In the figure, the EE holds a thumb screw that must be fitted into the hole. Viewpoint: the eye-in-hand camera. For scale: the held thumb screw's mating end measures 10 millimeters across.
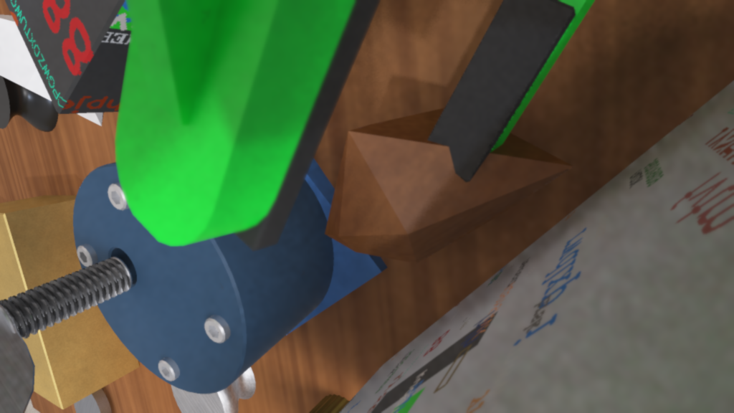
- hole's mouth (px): (122, 267)
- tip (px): (121, 273)
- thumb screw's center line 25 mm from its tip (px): (6, 322)
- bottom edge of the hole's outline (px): (131, 285)
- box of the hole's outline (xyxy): [109, 248, 135, 285]
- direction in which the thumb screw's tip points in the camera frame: [0.47, -0.28, 0.83]
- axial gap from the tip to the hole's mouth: 1.7 mm
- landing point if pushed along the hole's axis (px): (127, 270)
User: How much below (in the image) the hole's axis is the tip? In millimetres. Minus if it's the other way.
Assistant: 1.3
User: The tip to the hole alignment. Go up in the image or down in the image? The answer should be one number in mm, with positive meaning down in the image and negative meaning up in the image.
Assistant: -1.3
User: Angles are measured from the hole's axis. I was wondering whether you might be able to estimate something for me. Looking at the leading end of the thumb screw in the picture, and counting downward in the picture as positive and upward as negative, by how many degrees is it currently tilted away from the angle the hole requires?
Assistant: +2°
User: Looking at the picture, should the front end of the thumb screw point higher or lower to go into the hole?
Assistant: higher
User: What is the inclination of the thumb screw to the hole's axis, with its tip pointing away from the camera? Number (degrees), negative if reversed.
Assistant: 1
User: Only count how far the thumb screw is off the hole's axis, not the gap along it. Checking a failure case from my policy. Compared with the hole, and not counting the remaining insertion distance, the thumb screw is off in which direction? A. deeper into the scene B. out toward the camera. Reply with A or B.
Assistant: B
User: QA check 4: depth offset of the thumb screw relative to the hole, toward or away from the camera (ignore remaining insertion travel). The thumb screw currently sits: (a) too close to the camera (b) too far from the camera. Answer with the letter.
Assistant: a
